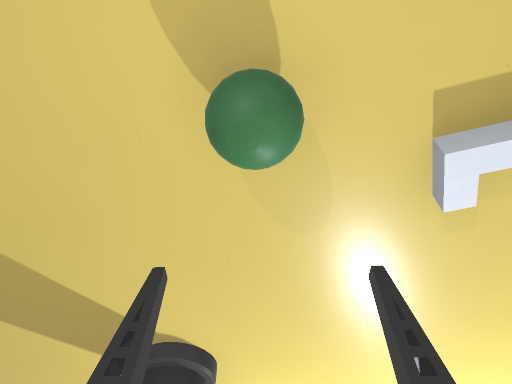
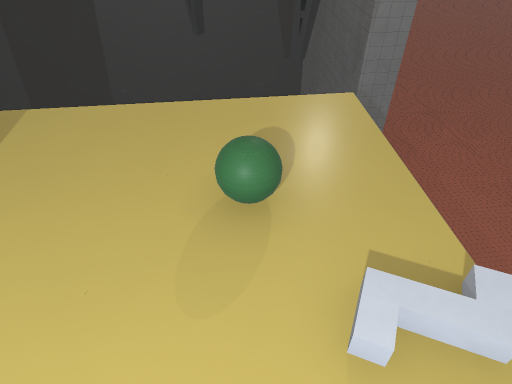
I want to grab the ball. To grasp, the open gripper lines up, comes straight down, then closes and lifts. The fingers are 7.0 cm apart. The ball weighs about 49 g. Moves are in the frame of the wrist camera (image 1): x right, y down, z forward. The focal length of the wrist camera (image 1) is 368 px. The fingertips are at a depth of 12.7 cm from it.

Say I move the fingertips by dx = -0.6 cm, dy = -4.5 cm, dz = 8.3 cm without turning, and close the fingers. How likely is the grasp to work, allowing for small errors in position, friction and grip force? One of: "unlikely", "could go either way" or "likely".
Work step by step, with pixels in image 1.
Open fingertips: (190, 162) and (313, 160)
Their height above the table: 3.4 cm
Way in: clear.
The fingers overlap it by 1.2 cm from their tips.
They meet a corner or a slope.
That's too steep for friction to hold.
Answer: unlikely

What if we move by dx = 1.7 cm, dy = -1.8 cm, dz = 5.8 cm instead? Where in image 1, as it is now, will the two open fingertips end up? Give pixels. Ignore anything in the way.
(227, 212) and (367, 210)

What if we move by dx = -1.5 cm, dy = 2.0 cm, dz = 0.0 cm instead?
(124, 331) and (327, 330)

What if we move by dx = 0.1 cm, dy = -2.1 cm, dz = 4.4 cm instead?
(190, 207) and (342, 205)

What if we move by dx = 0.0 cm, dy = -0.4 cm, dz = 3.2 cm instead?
(184, 248) and (346, 246)

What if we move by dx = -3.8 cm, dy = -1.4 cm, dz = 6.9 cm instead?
(126, 218) and (257, 217)

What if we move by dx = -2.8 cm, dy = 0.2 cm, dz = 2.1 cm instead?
(110, 265) and (283, 264)

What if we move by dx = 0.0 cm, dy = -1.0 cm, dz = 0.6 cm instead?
(170, 242) and (364, 240)

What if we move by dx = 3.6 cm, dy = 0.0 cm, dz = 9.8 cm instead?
(264, 237) and (379, 236)
